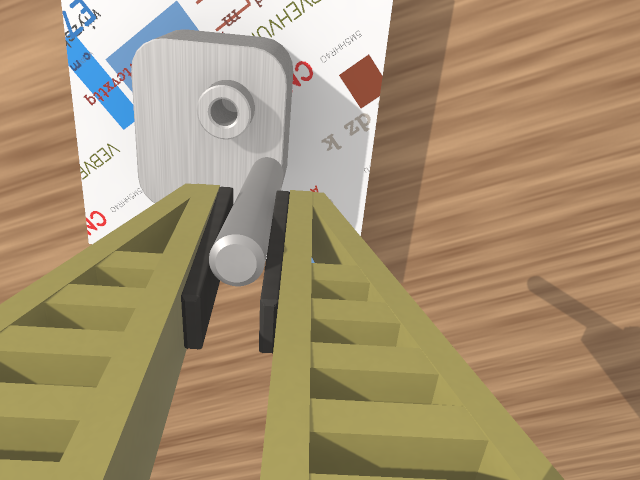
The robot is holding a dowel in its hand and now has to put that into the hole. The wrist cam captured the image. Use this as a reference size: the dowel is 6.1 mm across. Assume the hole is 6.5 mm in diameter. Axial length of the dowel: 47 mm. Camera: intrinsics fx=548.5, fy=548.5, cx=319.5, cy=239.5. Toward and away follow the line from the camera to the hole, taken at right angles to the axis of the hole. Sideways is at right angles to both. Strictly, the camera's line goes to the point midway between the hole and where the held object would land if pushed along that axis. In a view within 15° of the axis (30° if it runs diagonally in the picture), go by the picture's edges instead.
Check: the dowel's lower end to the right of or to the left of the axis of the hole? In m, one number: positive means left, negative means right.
-0.0139
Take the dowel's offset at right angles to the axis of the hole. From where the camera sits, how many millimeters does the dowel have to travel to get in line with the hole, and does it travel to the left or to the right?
13.9 mm, to the left
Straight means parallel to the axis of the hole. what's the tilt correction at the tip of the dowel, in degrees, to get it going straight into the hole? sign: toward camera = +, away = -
+8°
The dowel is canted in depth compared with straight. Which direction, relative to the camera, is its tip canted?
Away from the camera
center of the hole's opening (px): [223, 113]
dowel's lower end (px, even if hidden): [267, 172]
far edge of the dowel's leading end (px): [261, 182]
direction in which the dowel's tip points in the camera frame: [-0.02, -0.32, 0.95]
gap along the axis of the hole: 0.0319 m
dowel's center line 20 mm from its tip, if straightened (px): [252, 215]
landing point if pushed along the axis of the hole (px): [283, 127]
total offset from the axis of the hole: 0.0146 m
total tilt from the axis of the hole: 8°
